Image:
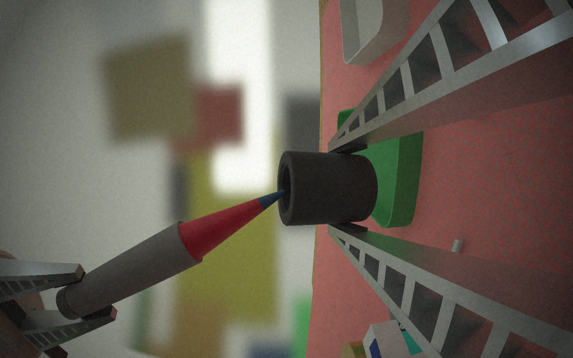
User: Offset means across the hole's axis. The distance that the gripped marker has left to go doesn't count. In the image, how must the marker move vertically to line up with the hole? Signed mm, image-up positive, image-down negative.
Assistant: +1.1 mm

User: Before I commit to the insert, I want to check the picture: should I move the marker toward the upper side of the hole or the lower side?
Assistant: Move it toward the upper side in the picture.

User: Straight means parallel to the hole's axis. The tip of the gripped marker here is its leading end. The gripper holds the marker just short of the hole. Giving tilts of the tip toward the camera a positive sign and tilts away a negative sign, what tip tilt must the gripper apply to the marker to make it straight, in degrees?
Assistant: -4.9°

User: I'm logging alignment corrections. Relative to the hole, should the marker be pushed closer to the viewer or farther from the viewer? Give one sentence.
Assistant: It should be pushed farther from the viewer.

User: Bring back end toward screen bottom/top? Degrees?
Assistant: Toward screen top, 27.9°

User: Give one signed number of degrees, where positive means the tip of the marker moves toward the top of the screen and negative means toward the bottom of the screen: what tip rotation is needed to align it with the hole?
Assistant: -27.9
